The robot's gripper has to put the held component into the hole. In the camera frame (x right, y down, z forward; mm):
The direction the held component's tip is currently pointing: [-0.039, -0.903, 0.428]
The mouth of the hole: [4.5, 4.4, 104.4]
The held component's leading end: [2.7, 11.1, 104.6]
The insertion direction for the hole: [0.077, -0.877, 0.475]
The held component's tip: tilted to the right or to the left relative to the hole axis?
left

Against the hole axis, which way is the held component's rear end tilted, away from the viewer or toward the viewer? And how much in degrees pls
3.1° away

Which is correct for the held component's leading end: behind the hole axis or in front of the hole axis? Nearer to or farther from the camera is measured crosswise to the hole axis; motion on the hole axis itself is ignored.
behind

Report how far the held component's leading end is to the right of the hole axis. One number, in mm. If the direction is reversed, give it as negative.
-1.4
